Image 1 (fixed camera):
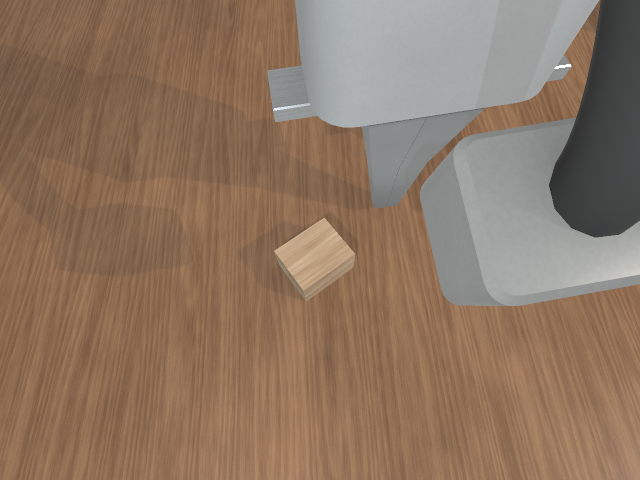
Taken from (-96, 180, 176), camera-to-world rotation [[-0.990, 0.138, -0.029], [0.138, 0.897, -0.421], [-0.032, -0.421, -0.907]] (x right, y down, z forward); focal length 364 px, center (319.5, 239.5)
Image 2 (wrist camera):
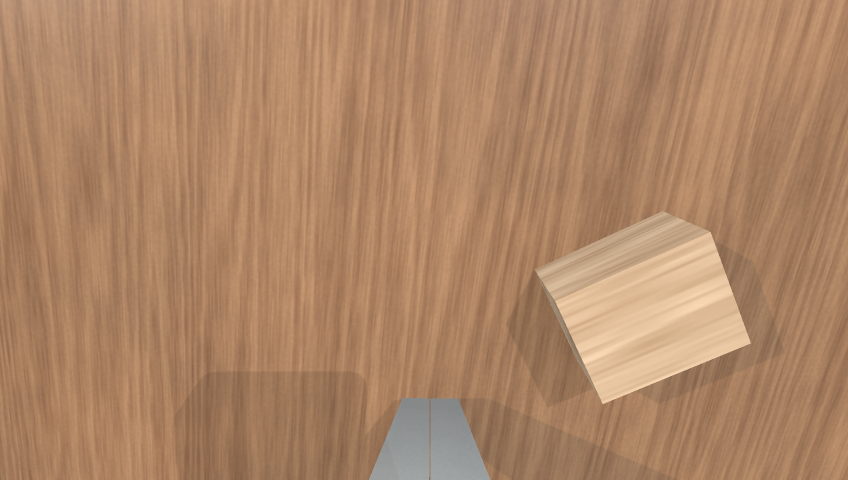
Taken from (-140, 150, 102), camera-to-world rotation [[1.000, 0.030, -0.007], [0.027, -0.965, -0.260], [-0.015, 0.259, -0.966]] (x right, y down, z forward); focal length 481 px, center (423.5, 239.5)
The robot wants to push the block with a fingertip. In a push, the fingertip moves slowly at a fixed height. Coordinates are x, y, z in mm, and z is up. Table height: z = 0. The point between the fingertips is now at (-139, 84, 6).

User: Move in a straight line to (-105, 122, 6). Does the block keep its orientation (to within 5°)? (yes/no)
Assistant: no

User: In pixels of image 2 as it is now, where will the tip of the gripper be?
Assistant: (596, 257)
